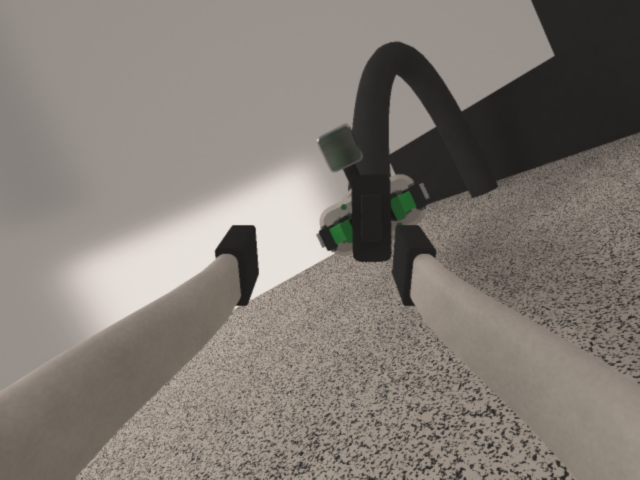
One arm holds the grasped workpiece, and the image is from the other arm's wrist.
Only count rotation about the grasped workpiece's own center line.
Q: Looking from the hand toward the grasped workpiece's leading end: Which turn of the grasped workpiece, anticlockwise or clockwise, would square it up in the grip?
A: Clockwise
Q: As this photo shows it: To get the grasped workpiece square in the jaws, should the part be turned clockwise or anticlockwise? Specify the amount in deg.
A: Anticlockwise, 24 deg
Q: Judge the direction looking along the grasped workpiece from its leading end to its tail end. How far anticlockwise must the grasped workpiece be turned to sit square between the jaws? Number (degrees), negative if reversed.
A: 24
